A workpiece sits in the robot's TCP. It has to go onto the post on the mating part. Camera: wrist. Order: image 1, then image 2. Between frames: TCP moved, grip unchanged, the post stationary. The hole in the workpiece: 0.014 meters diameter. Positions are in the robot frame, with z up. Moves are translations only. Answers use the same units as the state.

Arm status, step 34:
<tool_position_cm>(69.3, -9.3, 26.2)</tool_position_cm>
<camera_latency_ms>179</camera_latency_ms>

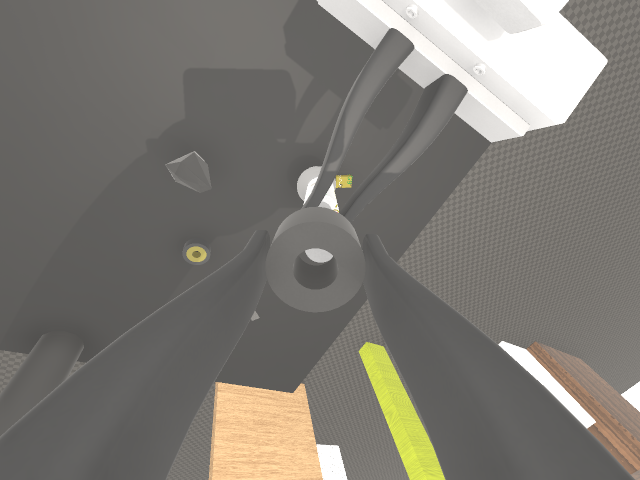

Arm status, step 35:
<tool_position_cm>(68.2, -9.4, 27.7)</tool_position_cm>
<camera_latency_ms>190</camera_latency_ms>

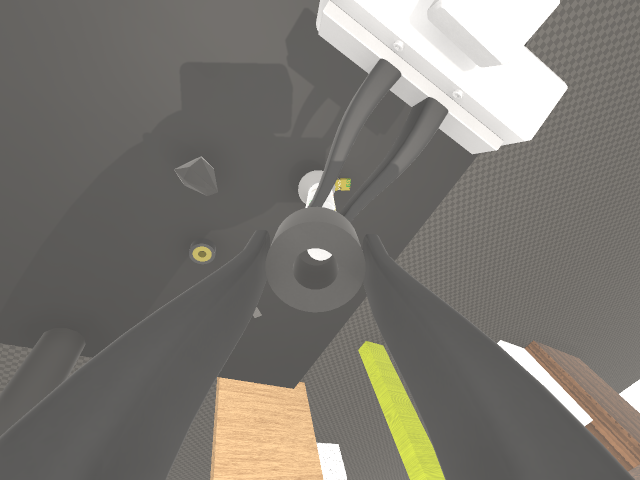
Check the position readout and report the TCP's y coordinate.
-9.4
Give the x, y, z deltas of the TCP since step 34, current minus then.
(-1.1, -0.1, 1.5)
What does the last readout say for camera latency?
190 ms
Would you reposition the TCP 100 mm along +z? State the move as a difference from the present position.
(0.0, 0.0, 10.0)
